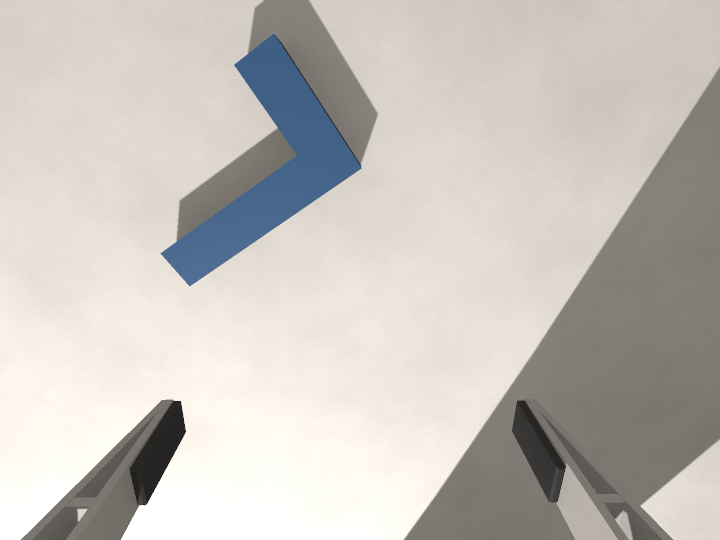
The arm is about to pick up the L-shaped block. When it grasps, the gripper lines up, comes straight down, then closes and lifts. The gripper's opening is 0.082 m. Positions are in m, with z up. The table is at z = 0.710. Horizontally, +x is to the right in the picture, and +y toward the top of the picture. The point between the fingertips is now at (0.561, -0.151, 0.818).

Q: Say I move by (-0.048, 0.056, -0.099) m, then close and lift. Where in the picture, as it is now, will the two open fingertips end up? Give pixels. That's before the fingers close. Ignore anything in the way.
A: (142, 154) and (333, 156)

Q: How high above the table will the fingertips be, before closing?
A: 0.009 m

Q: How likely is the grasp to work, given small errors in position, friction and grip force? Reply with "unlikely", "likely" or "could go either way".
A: unlikely

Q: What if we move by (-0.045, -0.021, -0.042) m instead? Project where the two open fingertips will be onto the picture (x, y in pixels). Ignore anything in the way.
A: (111, 388) and (340, 387)

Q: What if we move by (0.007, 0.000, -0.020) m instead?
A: (235, 369) and (513, 369)

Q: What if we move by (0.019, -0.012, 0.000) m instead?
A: (265, 454) and (579, 453)

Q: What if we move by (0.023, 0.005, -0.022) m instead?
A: (288, 352) and (563, 352)

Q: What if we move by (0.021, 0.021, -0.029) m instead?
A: (282, 292) and (555, 294)

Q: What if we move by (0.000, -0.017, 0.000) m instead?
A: (193, 469) and (505, 467)
